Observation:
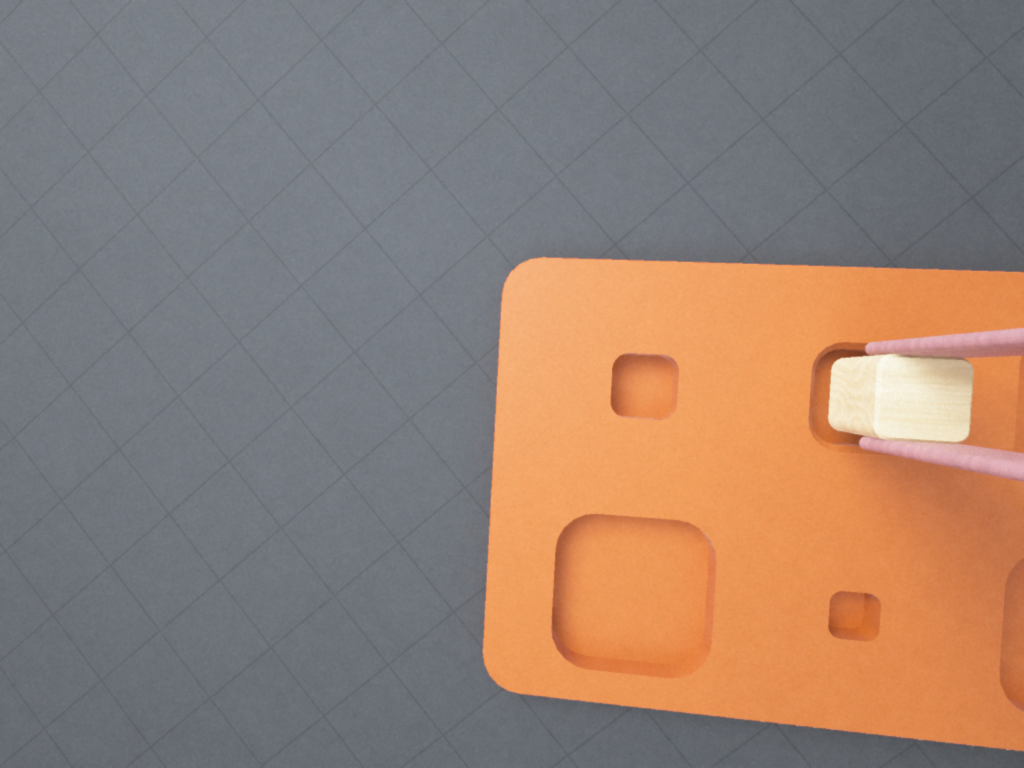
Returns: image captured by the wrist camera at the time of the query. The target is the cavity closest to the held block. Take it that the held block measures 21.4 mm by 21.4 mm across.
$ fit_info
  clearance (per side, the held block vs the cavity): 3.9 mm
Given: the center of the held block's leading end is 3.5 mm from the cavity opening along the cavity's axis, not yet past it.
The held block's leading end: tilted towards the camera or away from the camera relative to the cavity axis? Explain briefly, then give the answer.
If it were straight, the held block would be seen about 31° from end-on
It's seen about 28° from end-on
Its tail end leans 31 - 28 = 3° towards the camera, so its leading end points away from the camera
Answer: away
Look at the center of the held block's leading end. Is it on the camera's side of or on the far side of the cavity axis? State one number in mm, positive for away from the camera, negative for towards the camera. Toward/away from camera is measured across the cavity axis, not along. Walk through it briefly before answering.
Leading end at (868,395), cavity at (868,398)
Gap along the axis ≈ 3.5 mm
Pushed straight in, it lands at (860,395)
Its miss has a component of 7.6 px towards the camera
Scale that way ≈ 3.54 px/mm
Offset = 7.6 / 3.54 = 2.1 mm
Answer: -2.1
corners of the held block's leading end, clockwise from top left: (833,360), (907,363), (903,431), (829,427)
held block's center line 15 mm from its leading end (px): (901,397)
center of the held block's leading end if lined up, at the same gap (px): (875,398)
